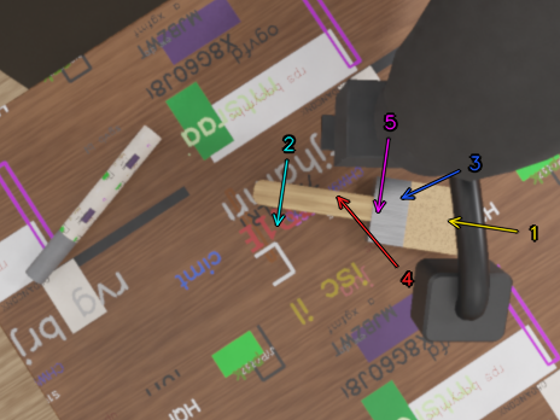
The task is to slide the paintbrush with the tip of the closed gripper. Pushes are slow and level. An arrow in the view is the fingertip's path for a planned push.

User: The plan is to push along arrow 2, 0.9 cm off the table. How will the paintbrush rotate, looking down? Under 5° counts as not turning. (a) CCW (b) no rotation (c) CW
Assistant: a
